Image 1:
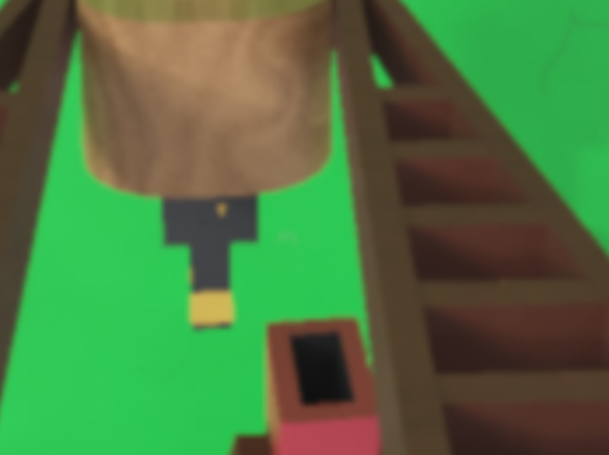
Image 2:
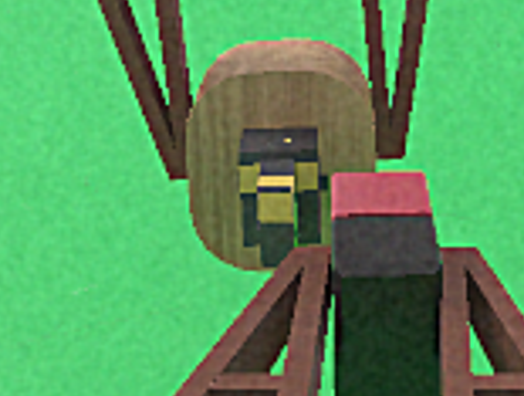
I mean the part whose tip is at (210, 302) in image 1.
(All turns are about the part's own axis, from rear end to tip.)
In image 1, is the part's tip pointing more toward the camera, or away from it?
away
